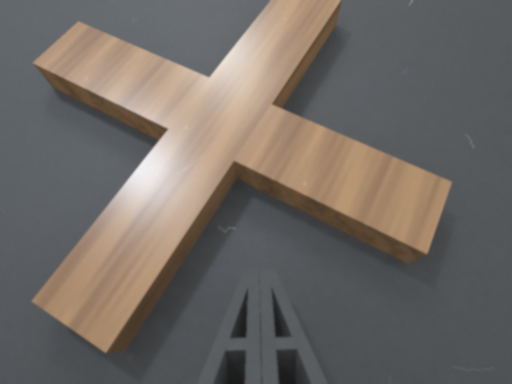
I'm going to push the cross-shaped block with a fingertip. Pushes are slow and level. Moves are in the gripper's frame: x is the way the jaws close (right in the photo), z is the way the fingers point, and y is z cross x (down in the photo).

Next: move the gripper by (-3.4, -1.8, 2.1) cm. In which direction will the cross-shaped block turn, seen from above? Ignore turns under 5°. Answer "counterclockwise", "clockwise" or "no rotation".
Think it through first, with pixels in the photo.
The push goes from (259, 287) to (153, 201).
In the photo, it goes mostly left.
The center of mass is at (222, 127).
The push's line passes below the center of mass.
Pushing left, below the center of mass, turns it clockwise.
Answer: clockwise

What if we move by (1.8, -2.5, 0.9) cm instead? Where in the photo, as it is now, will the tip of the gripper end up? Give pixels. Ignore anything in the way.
(322, 195)
